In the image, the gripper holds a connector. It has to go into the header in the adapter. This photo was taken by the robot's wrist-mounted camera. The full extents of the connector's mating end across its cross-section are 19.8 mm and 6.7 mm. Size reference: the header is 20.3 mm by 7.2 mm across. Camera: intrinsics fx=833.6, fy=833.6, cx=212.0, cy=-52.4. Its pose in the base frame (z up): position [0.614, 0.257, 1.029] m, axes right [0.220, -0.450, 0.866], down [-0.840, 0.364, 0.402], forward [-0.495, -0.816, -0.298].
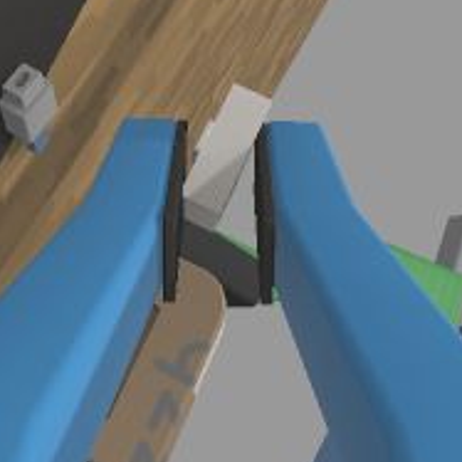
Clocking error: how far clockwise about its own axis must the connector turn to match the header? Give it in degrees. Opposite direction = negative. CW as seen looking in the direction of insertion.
1

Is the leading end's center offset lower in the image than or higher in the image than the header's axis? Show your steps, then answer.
Leading end at (220, 174), header at (117, 353)
Gap along the axis ≈ 17.0 mm
Pushed straight in, it lands at (220, 204)
Its miss has a component of 148.4 px up in the image
Scale that way ≈ 5.57 px/mm
Offset = 148.4 / 5.57 = 26.6 mm
=> Higher

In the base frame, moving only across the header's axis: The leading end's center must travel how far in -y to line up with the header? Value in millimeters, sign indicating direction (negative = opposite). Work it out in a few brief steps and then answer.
Move right ≈ -18.4 mm, along [0.22, -0.45, 0.87]
Move down in the image ≈ 26.7 mm, along [-0.41, 0.76, 0.50]
y: -18.4 × -0.45 + 26.7 × 0.76 = 28.6 mm
=> -28.6

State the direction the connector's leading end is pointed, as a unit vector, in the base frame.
[-0.88, -0.46, -0.09]

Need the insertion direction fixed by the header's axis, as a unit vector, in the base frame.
[-0.89, -0.46, -0.01]

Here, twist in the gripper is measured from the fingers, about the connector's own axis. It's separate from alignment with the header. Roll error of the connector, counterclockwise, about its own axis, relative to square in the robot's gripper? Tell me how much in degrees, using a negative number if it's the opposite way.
-24

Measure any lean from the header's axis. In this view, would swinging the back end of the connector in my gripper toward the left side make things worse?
No

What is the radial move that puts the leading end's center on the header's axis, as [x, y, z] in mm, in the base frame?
[-14.9, 28.6, -2.6]

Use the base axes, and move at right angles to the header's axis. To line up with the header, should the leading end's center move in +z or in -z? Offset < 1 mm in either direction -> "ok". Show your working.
Move right ≈ -18.4 mm, along [0.22, -0.45, 0.87]
Move down in the image ≈ 26.7 mm, along [-0.41, 0.76, 0.50]
z: -18.4 × 0.87 + 26.7 × 0.5 = -2.7 mm
=> -z

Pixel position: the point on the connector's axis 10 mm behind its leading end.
(224, 156)

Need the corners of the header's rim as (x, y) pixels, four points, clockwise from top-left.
(127, 290), (161, 307), (107, 421), (71, 401)

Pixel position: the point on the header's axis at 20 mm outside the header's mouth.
(105, 331)

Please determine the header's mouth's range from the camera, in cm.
16.7 cm
